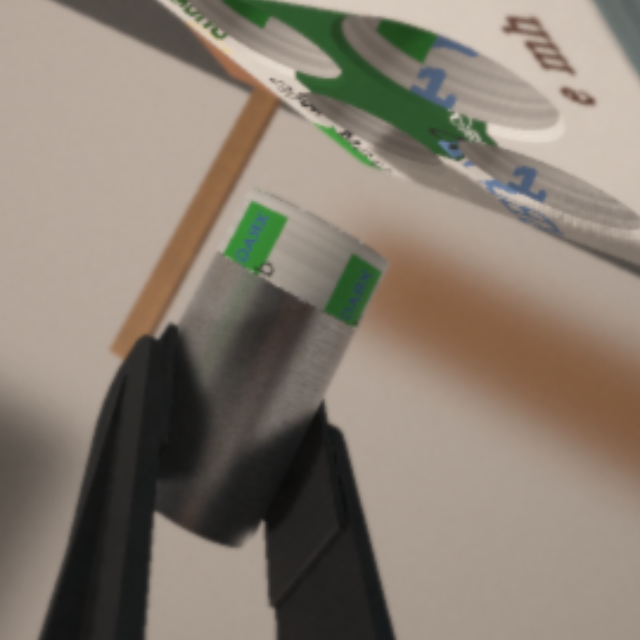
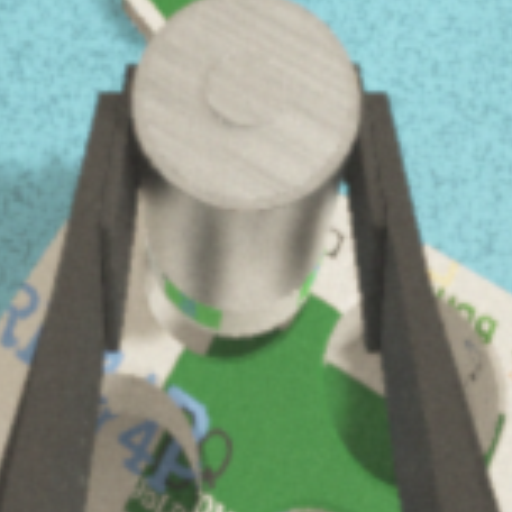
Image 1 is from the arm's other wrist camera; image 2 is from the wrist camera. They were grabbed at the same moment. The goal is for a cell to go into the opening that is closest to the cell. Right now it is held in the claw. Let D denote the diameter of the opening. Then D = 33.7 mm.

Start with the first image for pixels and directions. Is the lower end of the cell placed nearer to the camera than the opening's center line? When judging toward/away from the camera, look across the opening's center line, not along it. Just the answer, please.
yes

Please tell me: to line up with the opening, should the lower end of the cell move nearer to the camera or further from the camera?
further

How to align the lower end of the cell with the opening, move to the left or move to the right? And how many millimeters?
right, 0.6 mm
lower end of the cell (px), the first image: [319, 224]
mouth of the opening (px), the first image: [369, 133]
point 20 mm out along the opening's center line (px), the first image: [327, 213]
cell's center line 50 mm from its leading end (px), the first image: [205, 444]
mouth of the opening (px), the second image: [224, 262]
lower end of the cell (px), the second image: [235, 236]
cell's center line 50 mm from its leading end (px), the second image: [243, 123]
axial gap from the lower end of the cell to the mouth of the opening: 23.2 mm
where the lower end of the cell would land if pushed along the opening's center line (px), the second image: [232, 276]
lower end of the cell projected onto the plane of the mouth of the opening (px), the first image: [368, 129]
